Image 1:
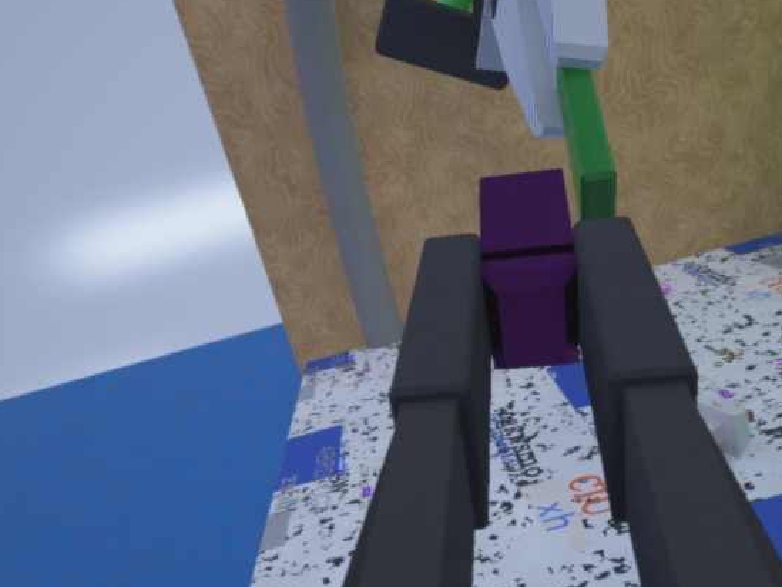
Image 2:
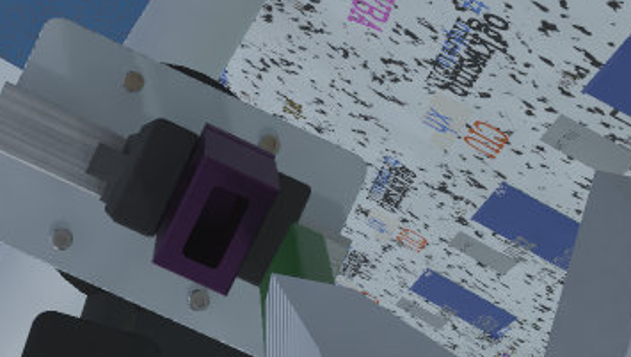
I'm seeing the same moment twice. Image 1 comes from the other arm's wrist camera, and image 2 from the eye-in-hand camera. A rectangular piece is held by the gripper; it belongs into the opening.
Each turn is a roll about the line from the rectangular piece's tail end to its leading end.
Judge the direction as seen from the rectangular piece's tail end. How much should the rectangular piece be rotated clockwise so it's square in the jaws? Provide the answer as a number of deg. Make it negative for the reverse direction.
-14
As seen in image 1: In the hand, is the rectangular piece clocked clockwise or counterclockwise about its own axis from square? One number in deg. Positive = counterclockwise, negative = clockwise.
14
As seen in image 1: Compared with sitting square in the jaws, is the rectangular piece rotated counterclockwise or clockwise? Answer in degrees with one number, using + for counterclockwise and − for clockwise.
14
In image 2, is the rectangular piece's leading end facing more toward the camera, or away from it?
Away
